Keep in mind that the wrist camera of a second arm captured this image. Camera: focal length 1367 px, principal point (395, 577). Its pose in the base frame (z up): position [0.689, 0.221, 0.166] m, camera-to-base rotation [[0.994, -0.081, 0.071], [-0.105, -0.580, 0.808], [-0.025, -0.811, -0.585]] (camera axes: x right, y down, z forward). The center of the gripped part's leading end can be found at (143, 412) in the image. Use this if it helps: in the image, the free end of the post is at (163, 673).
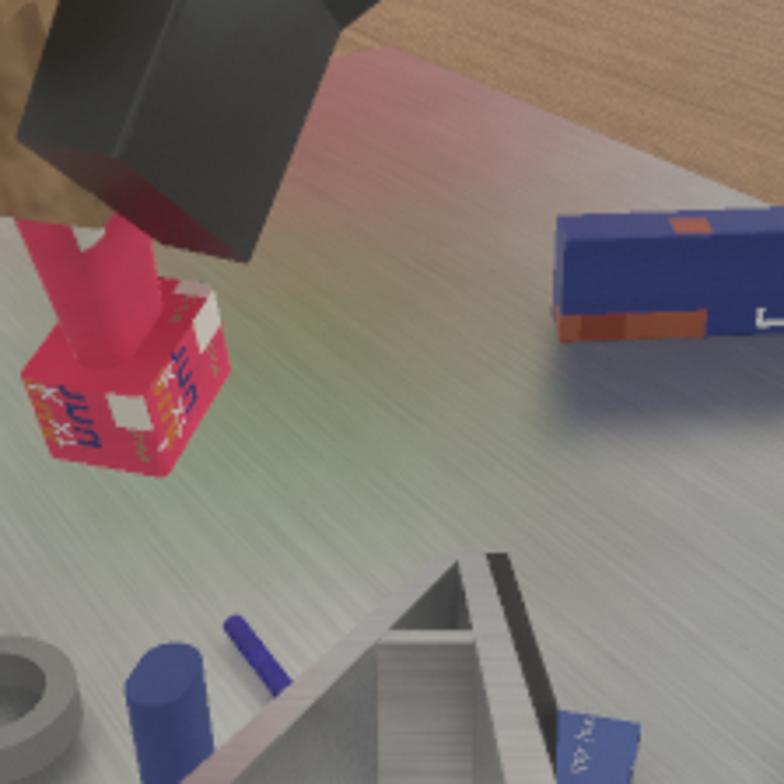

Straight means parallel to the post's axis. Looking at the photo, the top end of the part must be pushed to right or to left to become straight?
right
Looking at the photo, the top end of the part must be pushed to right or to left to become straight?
right
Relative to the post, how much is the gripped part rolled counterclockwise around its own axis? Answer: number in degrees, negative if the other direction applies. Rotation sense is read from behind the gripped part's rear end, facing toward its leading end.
-4
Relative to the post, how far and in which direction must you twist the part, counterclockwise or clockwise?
Twist it 4° counterclockwise.
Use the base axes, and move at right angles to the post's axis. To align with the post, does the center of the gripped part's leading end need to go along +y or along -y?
-y
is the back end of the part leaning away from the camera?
no
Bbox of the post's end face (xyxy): [123, 642, 202, 705]
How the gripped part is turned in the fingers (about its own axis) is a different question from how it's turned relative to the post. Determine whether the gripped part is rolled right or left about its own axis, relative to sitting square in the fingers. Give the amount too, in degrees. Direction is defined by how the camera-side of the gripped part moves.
Right, 7°
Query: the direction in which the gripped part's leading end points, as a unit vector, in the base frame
[0.08, 0.22, -0.97]
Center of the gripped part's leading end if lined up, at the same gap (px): (124, 432)
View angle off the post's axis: 51°
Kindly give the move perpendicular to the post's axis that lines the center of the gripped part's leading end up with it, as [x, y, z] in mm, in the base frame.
[-1.7, -3.8, 0.0]
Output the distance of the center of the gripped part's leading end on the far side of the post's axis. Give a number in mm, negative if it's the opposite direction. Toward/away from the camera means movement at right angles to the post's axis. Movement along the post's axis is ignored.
3.6
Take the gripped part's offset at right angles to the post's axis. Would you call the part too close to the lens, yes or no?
No
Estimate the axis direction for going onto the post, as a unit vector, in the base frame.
[0.00, 0.00, -1.00]
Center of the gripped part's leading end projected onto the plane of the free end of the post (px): (179, 650)
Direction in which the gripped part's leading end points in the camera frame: [0.08, 0.65, 0.75]
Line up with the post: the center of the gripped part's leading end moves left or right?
Left
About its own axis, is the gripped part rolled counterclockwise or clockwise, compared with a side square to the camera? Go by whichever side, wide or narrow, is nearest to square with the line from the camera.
Clockwise
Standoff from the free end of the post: 31.2 mm
